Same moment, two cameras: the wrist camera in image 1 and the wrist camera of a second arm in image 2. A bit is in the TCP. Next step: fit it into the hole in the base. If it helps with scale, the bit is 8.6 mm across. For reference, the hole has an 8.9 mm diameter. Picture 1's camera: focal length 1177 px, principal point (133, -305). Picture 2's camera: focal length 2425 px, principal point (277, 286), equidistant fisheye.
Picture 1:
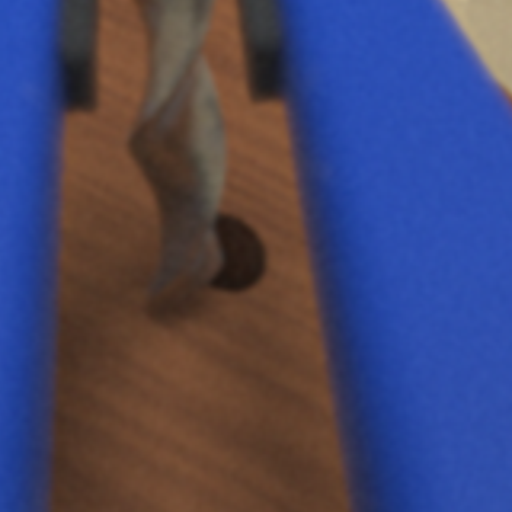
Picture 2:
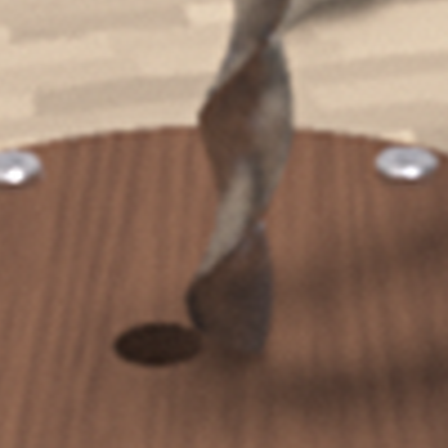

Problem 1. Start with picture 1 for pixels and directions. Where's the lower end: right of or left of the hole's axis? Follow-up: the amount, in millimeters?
Left, 2.7 mm

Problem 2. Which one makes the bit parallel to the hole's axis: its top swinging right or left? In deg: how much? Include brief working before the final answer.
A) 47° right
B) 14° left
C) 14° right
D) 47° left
Lower end at (184, 275)
30 mm back along its center line: (169, 36)
If it were straight, that would be at (263, 43)
The difference has a component of 89.8 px left
At about 12.42 px/mm, that's 89.8 / 12.42 = 7.2 mm
Its top leans asin(7.2 / 30) = 14° that way, so its lower end points right
So: C

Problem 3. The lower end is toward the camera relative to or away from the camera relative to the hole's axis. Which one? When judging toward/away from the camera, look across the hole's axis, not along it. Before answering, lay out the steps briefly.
Picture 1: lower end at (184, 275), hole at (223, 250)
Picture 2: lower end at (226, 330), hole at (158, 344)
Let g be the gap along the axis, d the offset away from picture 1's camera, and s the offset to the right in picture 1
s ≈ -2.7 mm
In picture 1 it looks -3.4 mm out along the axis: 0.63 g + 0.78 d + 0.01 s = -3.4
In picture 2 it looks 1.0 mm out along the axis: 0.87 g + 0.49 s = 1.0
Solving: g = 2.7 mm, d = -6.5 mm
So: Toward
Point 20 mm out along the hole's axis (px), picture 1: (274, 109)
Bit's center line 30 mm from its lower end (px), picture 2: (248, 80)
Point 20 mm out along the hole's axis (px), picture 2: (149, 157)
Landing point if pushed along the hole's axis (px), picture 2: (227, 354)
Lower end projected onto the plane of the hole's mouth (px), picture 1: (178, 293)

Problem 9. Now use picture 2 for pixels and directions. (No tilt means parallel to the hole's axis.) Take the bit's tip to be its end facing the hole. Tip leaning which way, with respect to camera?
Away from the camera.

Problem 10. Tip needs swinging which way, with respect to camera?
Toward the camera.

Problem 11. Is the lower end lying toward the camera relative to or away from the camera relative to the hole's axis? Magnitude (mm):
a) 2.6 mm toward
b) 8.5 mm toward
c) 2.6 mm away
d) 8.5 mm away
a

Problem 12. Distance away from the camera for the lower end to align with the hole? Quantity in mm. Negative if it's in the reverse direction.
+2.6
